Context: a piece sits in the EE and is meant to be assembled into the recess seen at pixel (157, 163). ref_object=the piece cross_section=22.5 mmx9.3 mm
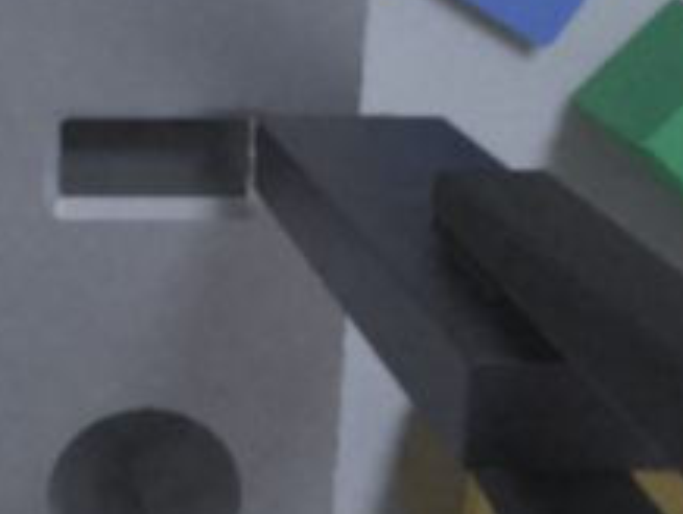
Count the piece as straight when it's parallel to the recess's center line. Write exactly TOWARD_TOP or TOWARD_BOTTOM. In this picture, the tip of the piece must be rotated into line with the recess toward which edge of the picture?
TOWARD_TOP
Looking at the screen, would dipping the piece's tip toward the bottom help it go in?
No
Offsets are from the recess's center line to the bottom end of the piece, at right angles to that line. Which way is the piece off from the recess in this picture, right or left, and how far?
Right, 22.0 mm
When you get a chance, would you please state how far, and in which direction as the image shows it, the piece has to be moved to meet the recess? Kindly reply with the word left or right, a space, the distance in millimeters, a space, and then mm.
left 22.0 mm
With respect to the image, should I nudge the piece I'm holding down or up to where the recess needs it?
down
